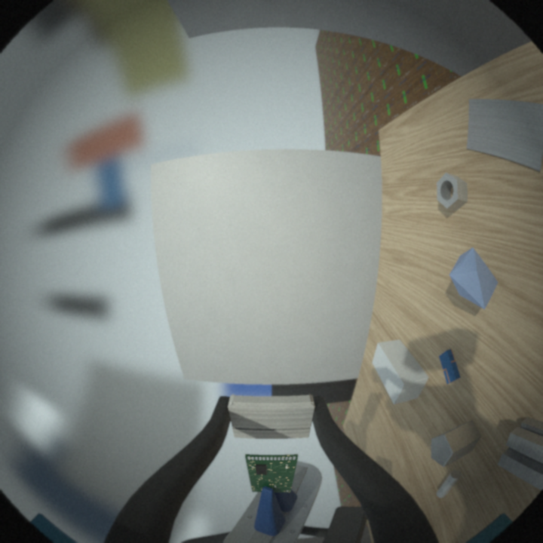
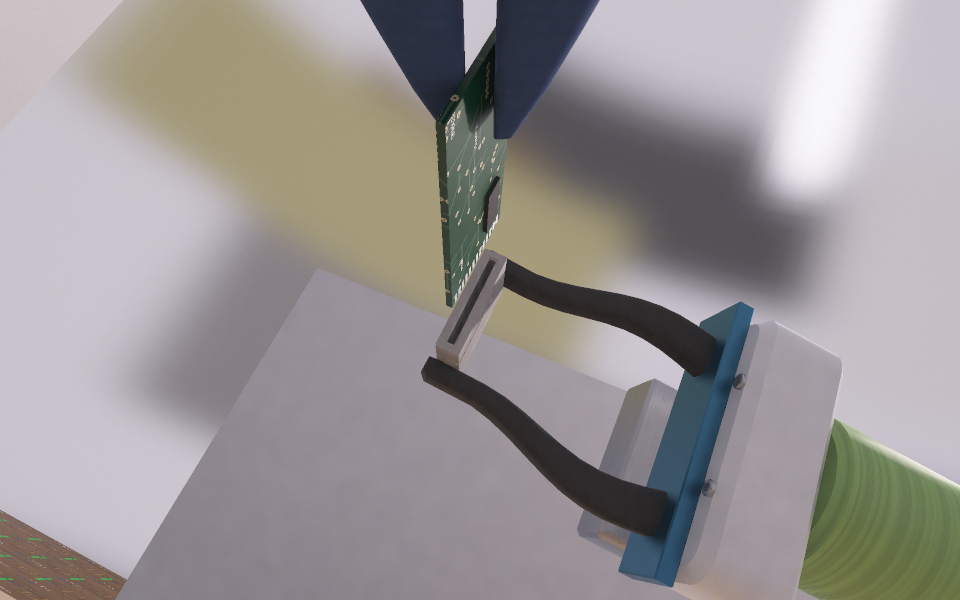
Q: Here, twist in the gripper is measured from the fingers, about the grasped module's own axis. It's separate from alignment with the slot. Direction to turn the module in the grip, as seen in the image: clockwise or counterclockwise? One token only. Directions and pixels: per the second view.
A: counterclockwise
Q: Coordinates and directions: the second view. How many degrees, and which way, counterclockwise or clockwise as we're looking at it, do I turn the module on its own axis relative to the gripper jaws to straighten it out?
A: 25 degrees counterclockwise
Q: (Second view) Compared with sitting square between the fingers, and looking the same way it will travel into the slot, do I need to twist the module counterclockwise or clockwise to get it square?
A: counterclockwise
